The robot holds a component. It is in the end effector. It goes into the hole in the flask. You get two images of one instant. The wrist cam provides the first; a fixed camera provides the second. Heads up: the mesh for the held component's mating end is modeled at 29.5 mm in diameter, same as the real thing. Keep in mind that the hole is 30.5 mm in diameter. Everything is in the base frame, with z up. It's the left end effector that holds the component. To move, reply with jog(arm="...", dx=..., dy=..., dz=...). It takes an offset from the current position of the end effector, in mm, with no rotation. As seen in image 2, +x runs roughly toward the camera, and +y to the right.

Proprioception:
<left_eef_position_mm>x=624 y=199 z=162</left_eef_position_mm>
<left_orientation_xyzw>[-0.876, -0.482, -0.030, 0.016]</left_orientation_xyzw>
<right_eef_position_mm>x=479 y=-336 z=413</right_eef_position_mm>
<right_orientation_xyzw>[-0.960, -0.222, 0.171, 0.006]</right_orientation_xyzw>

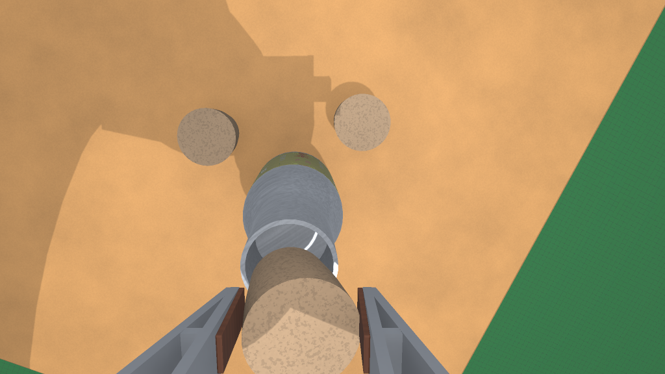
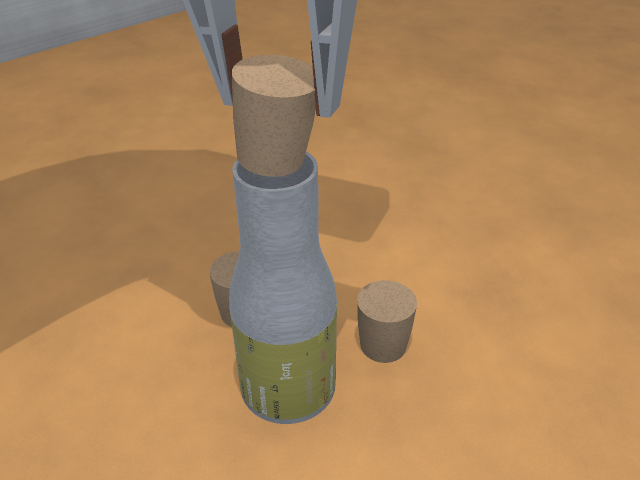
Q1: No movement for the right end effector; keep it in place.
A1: jog(arm="right", dx=0, dy=0, dz=0)
